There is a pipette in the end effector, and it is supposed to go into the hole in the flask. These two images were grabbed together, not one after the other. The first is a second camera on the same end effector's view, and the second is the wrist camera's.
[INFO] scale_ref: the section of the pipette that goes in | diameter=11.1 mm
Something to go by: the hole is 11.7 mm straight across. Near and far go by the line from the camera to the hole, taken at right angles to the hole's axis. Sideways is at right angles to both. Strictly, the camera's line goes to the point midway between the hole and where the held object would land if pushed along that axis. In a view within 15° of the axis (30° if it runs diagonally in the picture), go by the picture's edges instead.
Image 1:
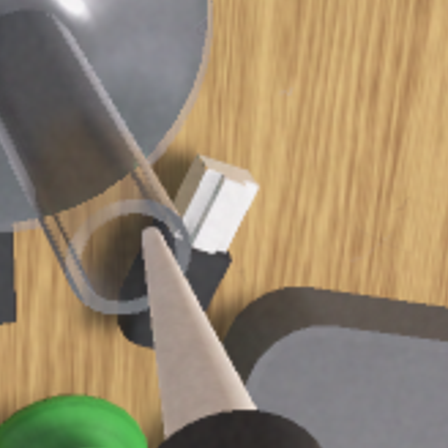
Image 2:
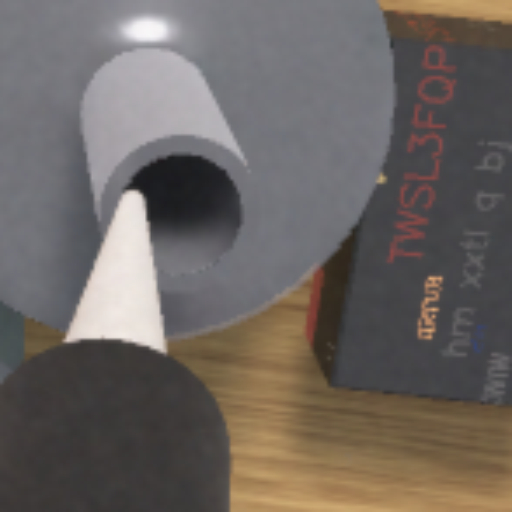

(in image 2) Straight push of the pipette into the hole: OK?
No. Tilt the pipette's back end 5° right and 8° up in the image, pivoting on its tip. Shift the pipette 4.8 mm right and 2.0 mm down in the image. Then push it straight in.
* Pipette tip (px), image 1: [151, 235]
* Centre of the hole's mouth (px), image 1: [128, 258]
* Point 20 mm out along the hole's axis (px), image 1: [176, 347]
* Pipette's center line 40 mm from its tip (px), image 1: [207, 412]
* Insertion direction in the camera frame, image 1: [-0.27, -0.62, 0.73]
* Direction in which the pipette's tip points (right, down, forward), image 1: [-0.14, -0.59, 0.80]
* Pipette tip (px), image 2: [132, 202]
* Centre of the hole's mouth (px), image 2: [179, 214]
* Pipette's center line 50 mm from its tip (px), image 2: [106, 424]
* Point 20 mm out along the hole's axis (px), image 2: [195, 263]
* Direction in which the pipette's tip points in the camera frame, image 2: [0.15, -0.45, 0.88]
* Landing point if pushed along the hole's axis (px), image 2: [130, 193]
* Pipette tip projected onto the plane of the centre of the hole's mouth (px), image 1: [141, 218]
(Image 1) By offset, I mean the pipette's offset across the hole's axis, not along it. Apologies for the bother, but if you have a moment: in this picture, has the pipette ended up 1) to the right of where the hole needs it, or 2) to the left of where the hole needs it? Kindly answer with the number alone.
1
